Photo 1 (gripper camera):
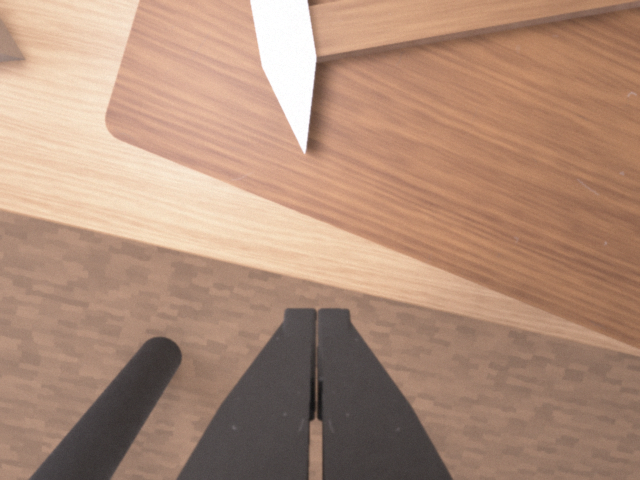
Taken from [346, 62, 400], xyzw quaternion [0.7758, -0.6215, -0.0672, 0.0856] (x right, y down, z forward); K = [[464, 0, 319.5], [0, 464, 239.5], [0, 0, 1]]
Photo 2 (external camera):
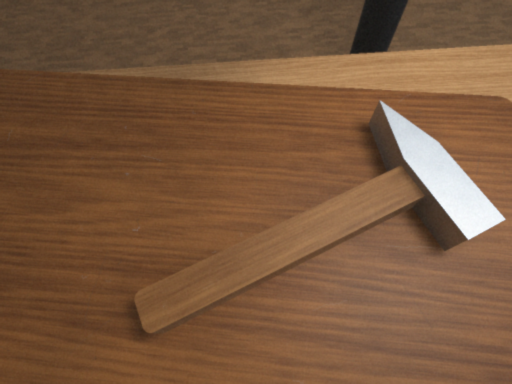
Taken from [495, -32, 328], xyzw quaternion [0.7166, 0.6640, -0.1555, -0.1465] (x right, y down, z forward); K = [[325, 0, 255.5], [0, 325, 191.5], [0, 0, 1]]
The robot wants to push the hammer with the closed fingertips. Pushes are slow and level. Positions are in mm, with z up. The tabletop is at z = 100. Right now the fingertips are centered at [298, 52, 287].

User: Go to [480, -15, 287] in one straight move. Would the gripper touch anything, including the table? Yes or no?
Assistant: No
